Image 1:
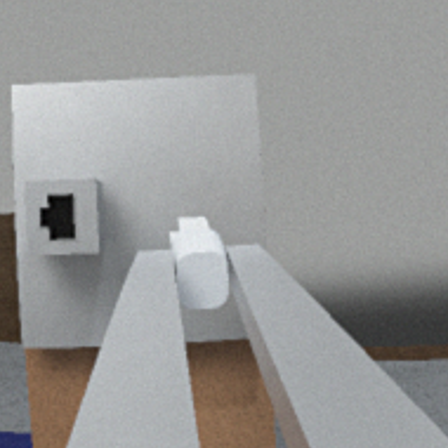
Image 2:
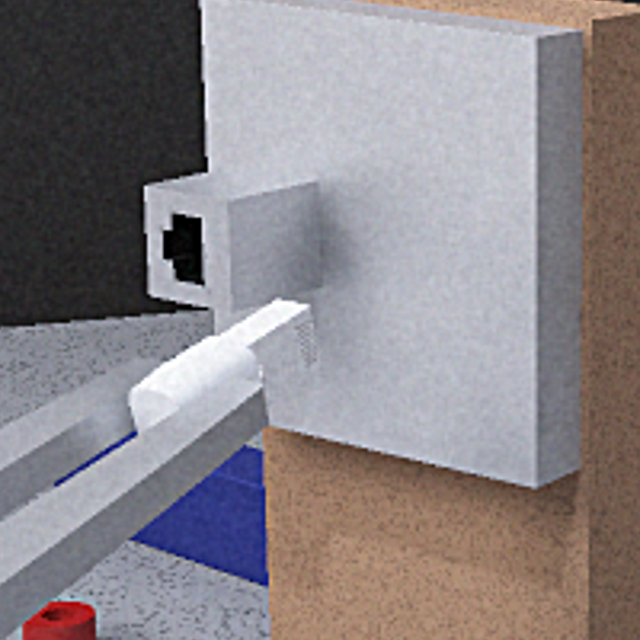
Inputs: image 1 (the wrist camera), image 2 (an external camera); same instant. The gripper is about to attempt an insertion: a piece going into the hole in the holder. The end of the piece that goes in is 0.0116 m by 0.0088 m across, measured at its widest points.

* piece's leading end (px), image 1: (192, 240)
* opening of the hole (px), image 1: (61, 217)
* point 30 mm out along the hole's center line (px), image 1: (44, 216)
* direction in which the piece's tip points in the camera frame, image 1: [-0.05, -0.06, 1.00]
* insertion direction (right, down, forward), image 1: [-0.04, 0.17, 0.98]
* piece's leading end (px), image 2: (301, 333)
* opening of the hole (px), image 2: (187, 249)
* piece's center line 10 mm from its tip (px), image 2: (259, 361)
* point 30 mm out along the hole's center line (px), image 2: (49, 283)
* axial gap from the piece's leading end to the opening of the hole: 9.4 mm
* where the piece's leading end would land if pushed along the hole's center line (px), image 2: (340, 321)
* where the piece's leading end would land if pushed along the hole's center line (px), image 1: (190, 239)

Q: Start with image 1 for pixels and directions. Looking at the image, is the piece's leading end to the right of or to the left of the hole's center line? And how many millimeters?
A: right, 33.8 mm

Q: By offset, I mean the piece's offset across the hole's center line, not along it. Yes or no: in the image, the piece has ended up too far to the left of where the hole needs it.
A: No

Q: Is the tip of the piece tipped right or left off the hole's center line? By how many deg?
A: left, 0.8°

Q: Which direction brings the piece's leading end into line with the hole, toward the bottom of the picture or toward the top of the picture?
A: up

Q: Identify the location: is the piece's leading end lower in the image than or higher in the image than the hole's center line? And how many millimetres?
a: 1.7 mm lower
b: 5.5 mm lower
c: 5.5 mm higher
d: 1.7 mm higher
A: b

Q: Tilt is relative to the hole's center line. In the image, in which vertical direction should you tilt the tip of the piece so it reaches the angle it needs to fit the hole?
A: Down

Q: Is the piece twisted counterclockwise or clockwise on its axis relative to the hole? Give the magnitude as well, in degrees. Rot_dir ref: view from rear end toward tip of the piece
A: 0.0°
